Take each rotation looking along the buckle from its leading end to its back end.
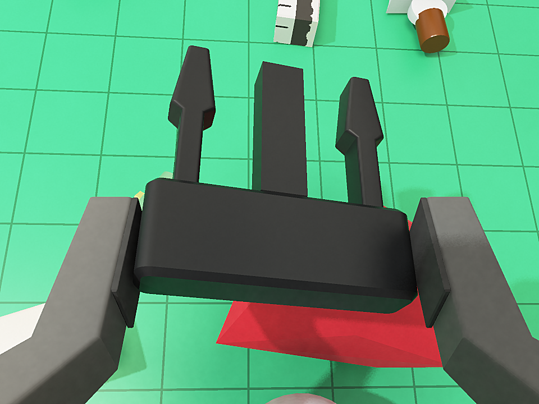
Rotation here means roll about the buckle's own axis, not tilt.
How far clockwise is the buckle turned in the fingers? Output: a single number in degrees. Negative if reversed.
-15
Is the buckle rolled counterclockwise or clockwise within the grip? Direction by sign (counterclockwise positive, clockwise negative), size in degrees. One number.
15
